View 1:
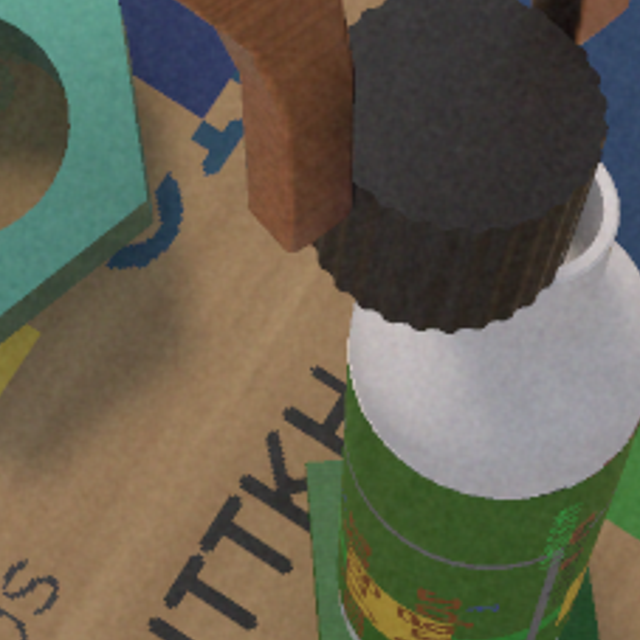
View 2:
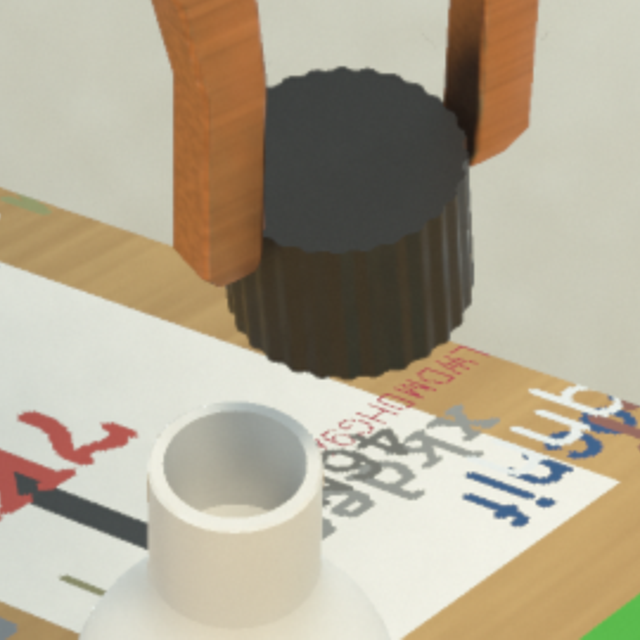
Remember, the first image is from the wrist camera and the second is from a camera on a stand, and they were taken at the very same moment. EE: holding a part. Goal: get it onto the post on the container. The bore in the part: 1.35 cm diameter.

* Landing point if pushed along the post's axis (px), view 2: (346, 404)
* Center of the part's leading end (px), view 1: (437, 211)
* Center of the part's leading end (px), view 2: (350, 285)
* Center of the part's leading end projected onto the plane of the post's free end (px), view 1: (427, 288)
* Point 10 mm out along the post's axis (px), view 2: (235, 367)
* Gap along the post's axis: 12.3 mm
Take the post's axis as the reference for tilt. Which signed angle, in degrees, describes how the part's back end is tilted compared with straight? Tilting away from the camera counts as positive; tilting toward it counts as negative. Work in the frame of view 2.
-3°
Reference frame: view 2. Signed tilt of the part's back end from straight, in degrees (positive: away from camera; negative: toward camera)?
-3°
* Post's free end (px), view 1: (531, 204)
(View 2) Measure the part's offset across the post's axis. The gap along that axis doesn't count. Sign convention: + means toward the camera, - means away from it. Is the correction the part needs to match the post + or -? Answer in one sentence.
The correction is +.
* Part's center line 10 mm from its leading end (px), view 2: (342, 189)
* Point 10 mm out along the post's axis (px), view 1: (544, 139)
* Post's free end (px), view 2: (235, 463)
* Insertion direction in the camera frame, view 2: [-0.02, 0.76, 0.65]
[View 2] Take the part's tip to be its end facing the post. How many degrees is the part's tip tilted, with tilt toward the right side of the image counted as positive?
4°
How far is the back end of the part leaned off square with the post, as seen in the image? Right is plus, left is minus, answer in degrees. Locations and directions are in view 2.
-4°
